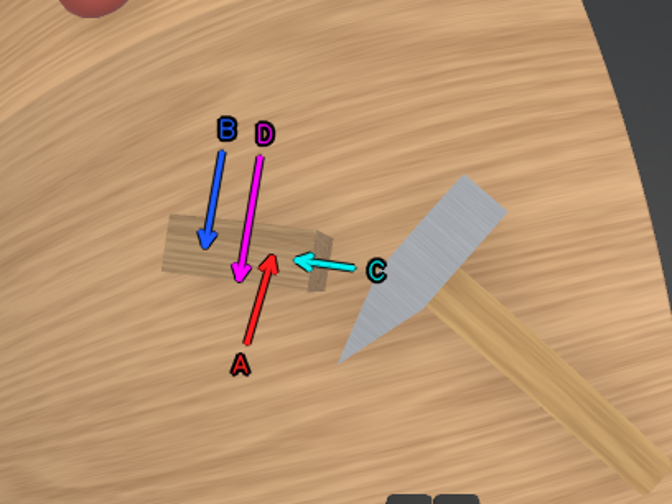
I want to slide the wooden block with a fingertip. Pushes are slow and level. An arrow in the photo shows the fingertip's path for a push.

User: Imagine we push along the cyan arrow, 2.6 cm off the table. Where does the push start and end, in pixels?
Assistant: From (353, 268) to (297, 260)

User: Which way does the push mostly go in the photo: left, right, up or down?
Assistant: left

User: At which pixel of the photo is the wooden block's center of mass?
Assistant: (248, 253)

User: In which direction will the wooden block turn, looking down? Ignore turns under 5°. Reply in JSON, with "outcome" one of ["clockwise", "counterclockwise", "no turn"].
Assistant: {"outcome": "no turn"}
